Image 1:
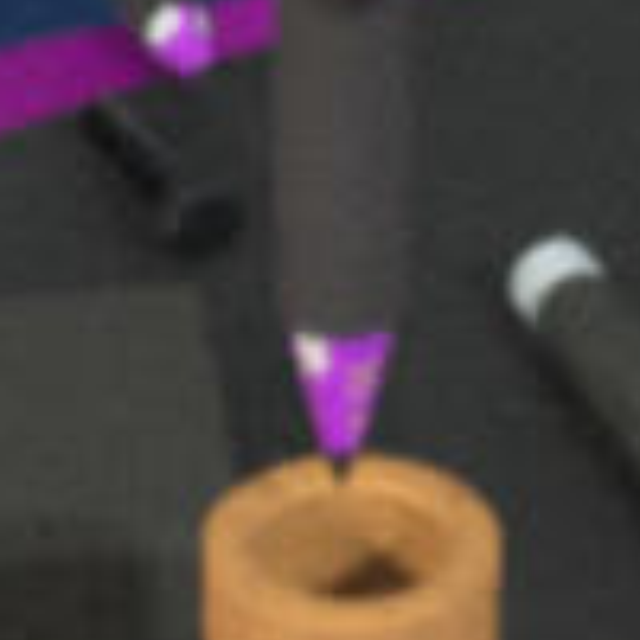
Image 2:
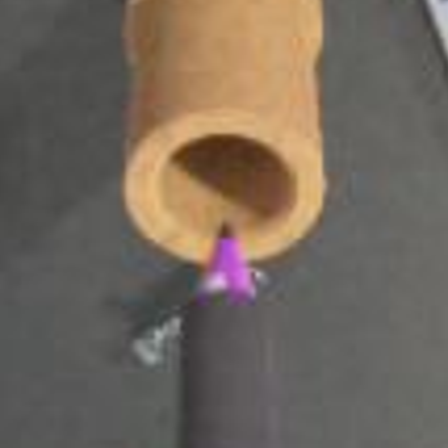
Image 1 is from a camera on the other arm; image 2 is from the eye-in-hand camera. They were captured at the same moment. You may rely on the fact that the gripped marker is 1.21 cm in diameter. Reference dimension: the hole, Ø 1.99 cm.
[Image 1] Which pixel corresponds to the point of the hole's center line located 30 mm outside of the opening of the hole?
(351, 275)

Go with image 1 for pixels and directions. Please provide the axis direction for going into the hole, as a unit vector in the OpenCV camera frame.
[0.05, 0.76, 0.64]

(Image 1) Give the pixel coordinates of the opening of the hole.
(350, 536)

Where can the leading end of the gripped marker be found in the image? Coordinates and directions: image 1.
(341, 483)

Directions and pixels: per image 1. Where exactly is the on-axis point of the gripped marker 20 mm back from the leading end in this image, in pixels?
(341, 308)

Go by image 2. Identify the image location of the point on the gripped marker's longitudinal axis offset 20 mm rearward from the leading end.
(225, 322)

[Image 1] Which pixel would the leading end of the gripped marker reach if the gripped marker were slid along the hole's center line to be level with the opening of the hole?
(341, 537)

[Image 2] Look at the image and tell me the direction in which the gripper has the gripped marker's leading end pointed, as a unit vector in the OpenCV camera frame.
[0.02, -0.59, 0.80]

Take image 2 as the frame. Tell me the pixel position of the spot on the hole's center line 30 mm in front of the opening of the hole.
(223, 335)

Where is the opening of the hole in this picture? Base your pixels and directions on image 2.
(223, 191)

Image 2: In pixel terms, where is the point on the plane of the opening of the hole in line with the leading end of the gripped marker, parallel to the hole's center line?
(225, 195)

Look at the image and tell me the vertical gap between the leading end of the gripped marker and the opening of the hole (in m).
0.0065 m

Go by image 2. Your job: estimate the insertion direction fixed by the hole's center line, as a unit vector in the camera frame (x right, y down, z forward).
[0.02, -0.59, 0.81]

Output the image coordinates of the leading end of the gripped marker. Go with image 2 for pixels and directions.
(225, 224)
